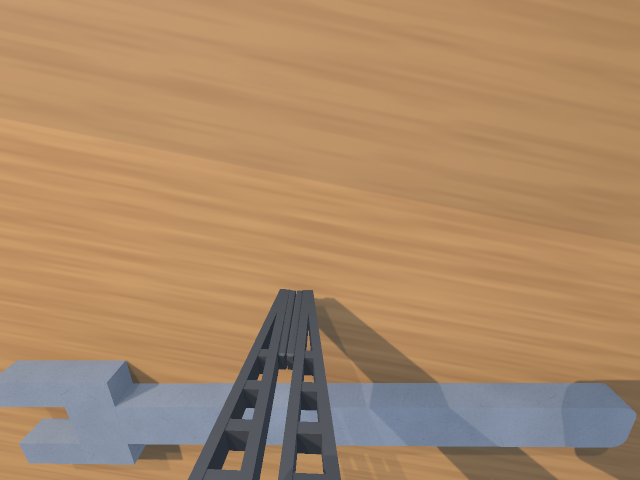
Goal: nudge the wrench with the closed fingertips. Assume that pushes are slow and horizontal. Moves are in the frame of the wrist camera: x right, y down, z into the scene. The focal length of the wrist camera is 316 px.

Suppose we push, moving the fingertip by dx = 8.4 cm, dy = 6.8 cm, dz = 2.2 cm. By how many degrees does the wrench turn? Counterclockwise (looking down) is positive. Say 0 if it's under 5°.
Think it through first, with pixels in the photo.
The push goes from (296, 296) to (502, 449).
In the photo, it goes mostly right.
The center of mass is at (281, 413).
The push's line passes above the center of mass.
Pushing right, above the center of mass, turns it clockwise.
Answer: -13
